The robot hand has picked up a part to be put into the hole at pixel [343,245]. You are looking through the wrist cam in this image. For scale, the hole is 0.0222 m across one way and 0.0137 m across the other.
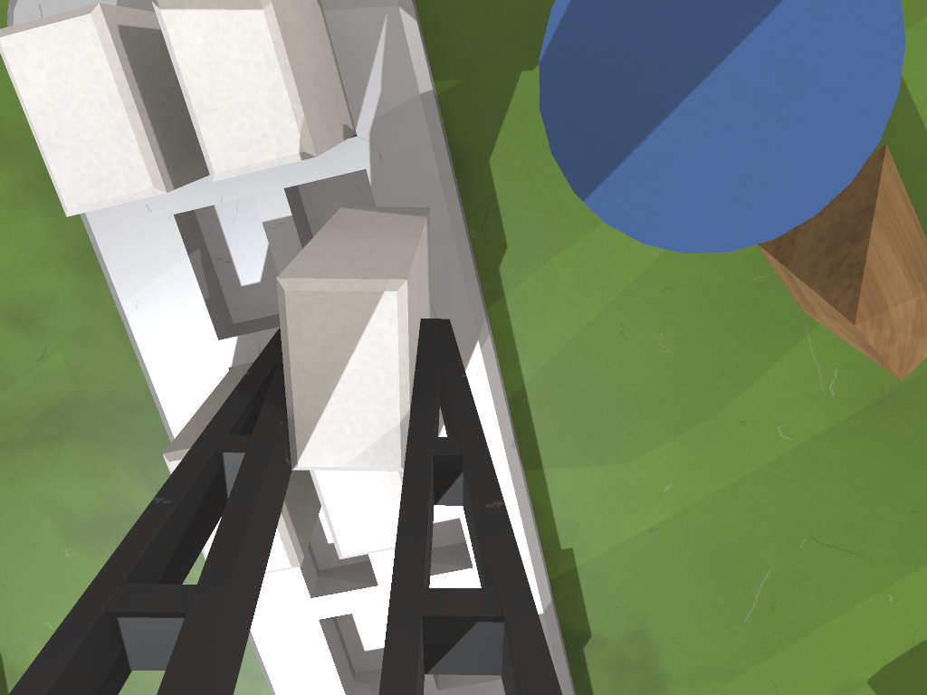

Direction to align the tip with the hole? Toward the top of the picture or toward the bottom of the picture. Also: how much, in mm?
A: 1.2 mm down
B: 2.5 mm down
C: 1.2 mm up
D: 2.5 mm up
D
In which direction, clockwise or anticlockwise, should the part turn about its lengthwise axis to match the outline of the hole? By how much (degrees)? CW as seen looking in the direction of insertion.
Anticlockwise, 13°
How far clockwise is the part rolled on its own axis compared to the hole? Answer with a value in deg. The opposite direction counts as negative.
+13
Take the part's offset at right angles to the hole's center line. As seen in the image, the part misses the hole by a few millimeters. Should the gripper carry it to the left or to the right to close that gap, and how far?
To the left, 8.3 mm
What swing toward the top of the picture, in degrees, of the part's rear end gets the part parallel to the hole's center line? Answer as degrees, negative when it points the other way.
0
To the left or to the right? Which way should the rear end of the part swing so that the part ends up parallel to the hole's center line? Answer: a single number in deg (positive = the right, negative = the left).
0
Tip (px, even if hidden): (388, 276)
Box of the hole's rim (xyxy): [283, 168, 401, 317]
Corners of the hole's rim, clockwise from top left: (283, 188), (366, 168), (401, 299), (323, 317)
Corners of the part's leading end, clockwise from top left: (349, 211), (423, 212), (425, 337), (354, 336)
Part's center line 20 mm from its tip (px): (371, 317)
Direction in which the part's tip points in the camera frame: [0.02, -0.35, 0.94]
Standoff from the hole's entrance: 10.2 mm
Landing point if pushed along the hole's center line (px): (394, 260)
